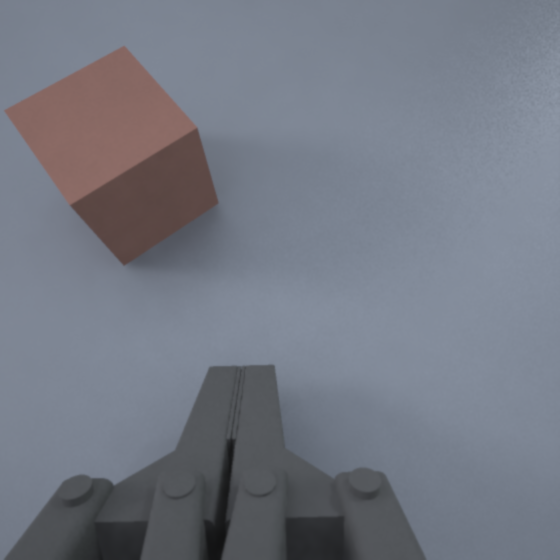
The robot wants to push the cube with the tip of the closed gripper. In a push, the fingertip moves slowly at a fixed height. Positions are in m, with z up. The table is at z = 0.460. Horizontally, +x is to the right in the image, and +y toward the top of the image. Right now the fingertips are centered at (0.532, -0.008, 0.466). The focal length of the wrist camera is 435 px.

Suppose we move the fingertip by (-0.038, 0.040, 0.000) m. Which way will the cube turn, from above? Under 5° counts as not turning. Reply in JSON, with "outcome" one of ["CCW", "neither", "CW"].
{"outcome": "CW"}
